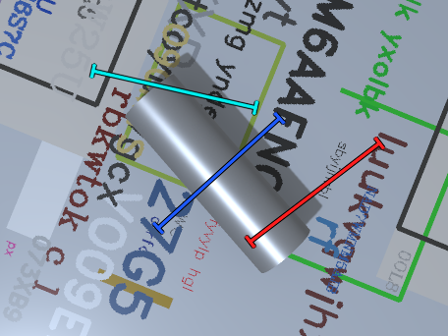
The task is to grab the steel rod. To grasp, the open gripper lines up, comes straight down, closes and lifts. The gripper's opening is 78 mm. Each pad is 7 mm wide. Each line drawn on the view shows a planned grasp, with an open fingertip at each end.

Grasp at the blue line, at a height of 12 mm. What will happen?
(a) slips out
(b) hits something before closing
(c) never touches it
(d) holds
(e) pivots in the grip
d
